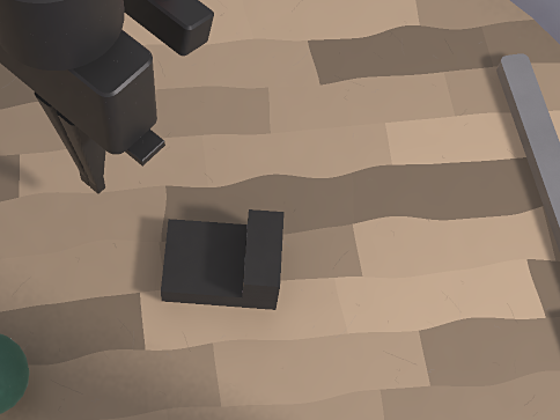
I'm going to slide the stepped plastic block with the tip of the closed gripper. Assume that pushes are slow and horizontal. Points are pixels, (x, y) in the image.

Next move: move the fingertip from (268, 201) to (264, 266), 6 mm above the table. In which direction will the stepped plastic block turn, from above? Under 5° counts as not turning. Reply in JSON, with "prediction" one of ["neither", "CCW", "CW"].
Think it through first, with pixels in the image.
In the image, it goes mostly down.
The center of mass is at (233, 261). Projected to the push's height, it's at (232, 266).
The push's line passes right of the center of mass.
Pushing down, right of the center of mass, turns it clockwise.
Answer: {"prediction": "CW"}
